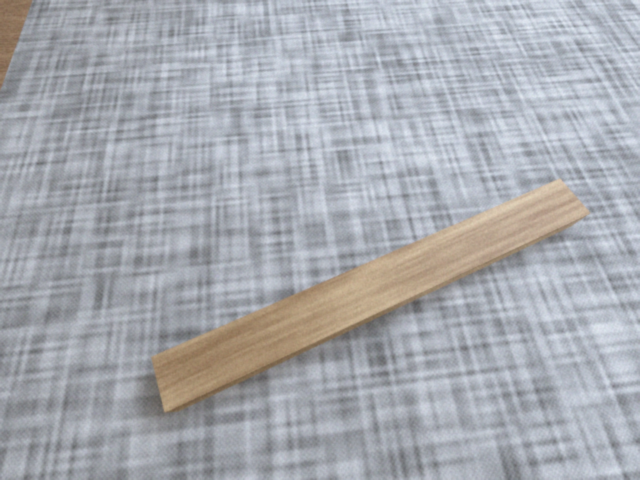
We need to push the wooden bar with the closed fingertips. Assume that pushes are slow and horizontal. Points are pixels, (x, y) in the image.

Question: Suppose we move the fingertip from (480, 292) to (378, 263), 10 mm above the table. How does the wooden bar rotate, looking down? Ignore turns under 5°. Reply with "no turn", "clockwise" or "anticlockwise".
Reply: anticlockwise
